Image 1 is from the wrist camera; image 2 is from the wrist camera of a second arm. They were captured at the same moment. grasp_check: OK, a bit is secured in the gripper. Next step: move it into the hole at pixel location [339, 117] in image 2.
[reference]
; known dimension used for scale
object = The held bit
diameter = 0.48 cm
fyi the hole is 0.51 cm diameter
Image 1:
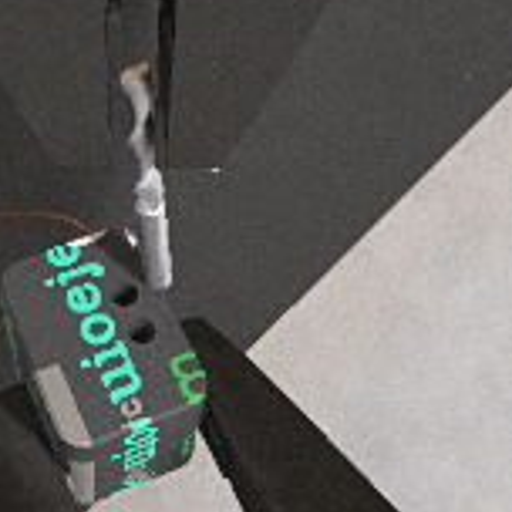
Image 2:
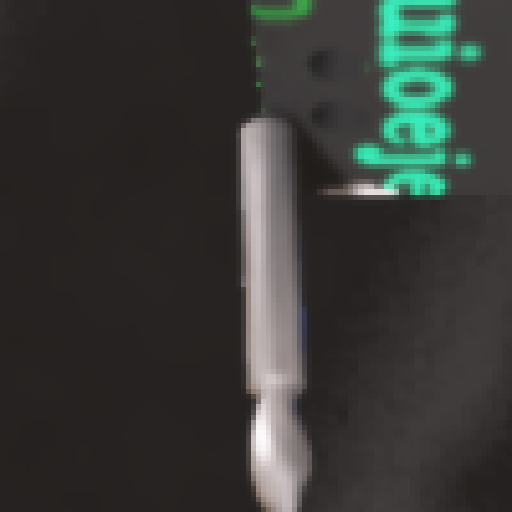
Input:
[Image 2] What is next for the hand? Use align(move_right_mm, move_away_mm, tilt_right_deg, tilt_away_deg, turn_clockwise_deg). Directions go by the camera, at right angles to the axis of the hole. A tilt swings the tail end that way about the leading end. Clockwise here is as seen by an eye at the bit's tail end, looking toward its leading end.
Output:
align(6.5, -0.1, -5, -2, 0)
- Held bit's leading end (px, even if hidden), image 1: (158,279)
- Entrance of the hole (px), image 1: (123,293)
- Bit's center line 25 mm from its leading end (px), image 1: (148,201)
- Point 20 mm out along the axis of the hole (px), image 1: (125,234)
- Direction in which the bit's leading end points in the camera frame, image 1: [0.09, 0.51, 0.85]
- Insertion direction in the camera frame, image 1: [-0.01, 0.51, 0.86]
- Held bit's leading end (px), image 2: (266,127)
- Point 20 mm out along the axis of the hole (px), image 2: (332,319)
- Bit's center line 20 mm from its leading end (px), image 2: (275,335)
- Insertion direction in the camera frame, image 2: [0.00, -0.82, 0.57]
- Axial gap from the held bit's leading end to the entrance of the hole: 1.4 mm
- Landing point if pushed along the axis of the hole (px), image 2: (267,114)
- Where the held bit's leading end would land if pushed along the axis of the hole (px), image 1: (157,283)
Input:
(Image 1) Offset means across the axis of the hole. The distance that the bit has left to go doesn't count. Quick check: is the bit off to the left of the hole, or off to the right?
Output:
It's off to the right.
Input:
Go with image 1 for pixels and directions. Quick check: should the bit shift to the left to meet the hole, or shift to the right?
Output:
It should shift to the left.
